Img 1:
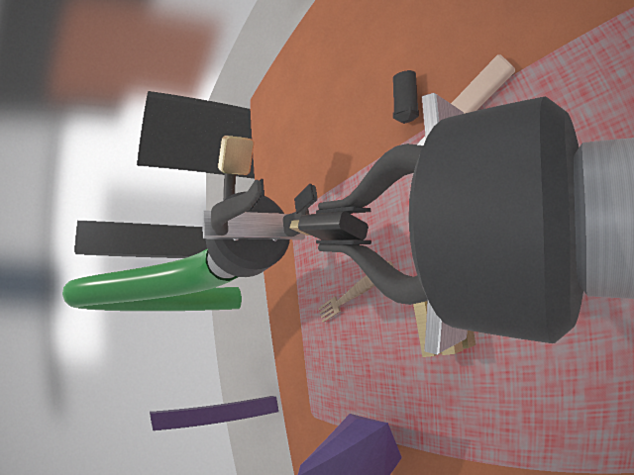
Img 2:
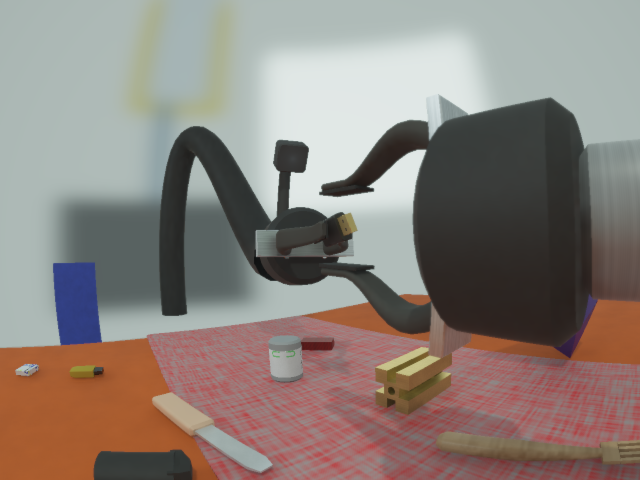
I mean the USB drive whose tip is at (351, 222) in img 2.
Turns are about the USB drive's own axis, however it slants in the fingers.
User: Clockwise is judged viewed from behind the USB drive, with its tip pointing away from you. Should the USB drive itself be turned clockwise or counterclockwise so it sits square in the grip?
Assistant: Counterclockwise
